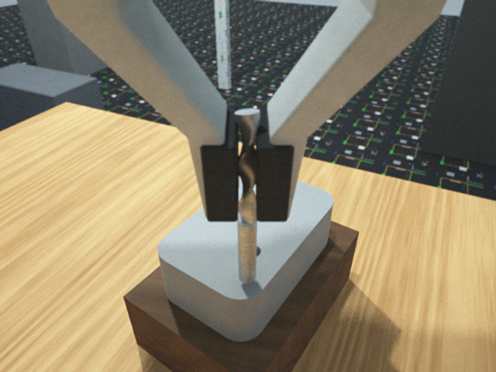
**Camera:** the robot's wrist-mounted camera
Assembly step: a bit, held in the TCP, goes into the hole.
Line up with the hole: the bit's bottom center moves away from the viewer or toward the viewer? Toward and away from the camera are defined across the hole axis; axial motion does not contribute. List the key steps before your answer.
Bottom at [247, 277], hole at [252, 251]
Gap along the axis ≈ 1.5 mm
Pushed straight in, it lands at [247, 280]
Its miss has a component of 29.2 px toward the viewer
Scale that way ≈ 2.32 px/mm
Offset = 29.2 / 2.32 = 12.6 mm
=> away
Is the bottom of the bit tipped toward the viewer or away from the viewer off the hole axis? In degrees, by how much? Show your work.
Bottom at [247, 277]
50 mm back along its center line: [247, 140]
If it were straight, that would be at [246, 128]
The difference has a component of 10.4 px toward the viewer
At about 2.05 px/mm, that's 10.4 / 2.05 = 5.1 mm
Its back end leans asin(5.1 / 50) = 6° that way, so its bottom points away from the viewer
=> 6 degrees away
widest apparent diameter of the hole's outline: 17 px
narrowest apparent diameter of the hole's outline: 12 px
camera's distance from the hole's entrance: 12.8 cm
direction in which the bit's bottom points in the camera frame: [0.00, 0.76, 0.65]
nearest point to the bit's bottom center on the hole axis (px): [252, 247]
